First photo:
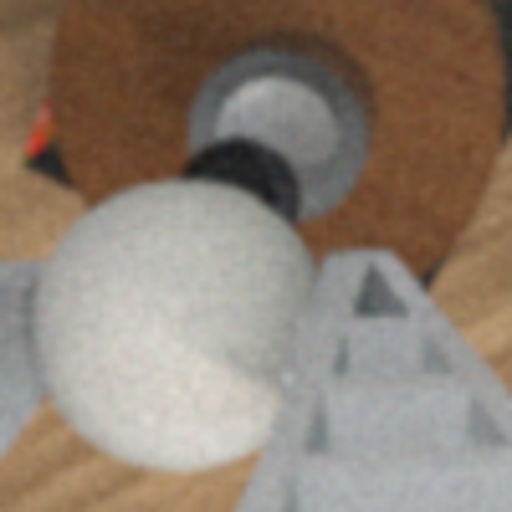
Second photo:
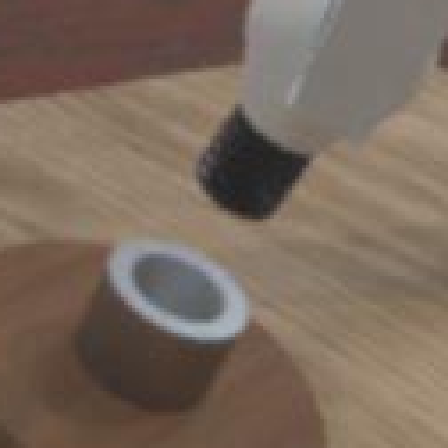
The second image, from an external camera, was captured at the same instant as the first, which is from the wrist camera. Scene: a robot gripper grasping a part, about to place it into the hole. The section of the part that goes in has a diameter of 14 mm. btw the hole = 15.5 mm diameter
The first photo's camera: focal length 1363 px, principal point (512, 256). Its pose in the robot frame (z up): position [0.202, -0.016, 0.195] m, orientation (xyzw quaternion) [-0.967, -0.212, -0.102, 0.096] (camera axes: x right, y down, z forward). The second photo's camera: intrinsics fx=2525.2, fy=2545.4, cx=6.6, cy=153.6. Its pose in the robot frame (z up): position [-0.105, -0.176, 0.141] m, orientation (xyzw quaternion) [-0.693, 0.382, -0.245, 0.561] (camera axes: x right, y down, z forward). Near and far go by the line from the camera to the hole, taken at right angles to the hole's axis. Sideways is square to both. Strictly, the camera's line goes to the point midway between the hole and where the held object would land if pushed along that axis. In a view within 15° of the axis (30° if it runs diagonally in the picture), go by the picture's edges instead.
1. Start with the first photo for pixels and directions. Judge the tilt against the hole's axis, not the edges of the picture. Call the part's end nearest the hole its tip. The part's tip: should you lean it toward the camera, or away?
away

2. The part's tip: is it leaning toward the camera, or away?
toward

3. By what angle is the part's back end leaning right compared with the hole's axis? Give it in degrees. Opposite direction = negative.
3.6
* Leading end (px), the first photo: (242, 190)
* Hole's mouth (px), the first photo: (278, 138)
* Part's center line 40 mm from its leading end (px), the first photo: (159, 379)
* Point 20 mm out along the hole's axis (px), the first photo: (249, 185)
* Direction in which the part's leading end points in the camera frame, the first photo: [0.01, -0.46, 0.89]
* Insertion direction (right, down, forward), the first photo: [0.00, -0.35, 0.94]
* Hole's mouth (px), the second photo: (178, 288)
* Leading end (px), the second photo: (233, 190)
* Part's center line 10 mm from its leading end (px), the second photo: (268, 140)
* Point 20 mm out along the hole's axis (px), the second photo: (231, 184)
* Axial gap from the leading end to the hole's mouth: 19.7 mm
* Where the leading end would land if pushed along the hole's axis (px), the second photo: (182, 292)
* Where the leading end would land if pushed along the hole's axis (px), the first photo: (271, 143)
